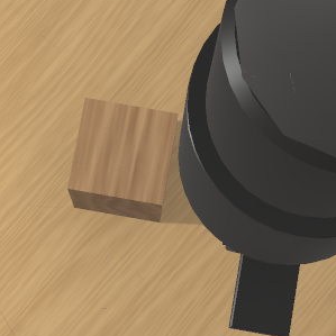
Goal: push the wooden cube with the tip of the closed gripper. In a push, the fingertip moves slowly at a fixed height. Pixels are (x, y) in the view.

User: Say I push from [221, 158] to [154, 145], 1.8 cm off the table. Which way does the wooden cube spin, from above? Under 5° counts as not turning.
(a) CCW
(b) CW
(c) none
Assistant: a
